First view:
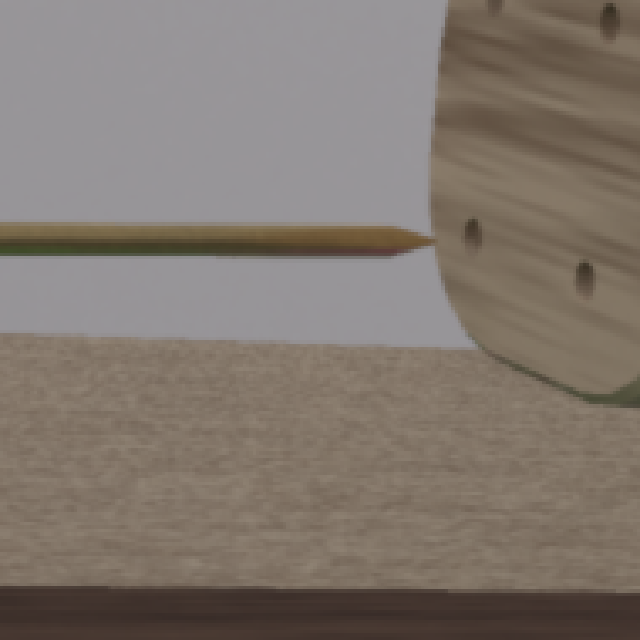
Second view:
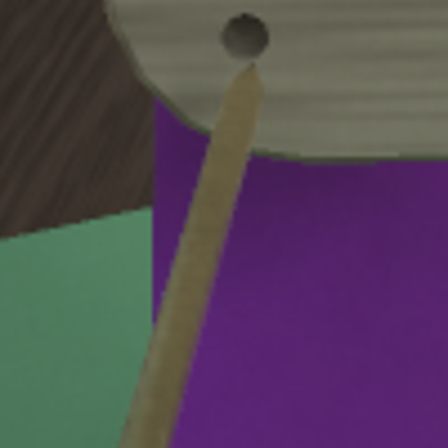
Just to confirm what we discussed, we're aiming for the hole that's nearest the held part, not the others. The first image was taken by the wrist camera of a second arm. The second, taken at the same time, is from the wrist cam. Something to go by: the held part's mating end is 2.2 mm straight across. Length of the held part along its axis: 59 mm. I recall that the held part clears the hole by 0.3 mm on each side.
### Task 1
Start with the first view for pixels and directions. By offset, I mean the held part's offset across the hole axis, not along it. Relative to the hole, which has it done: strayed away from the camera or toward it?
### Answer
toward

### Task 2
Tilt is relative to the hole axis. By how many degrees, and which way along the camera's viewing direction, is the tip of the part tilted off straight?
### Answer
3° toward the camera

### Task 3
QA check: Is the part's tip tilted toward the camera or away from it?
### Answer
The tip is tilted 3° toward the camera.

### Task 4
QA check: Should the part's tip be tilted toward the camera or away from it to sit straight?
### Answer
The tip should be tilted 3° away from the camera.
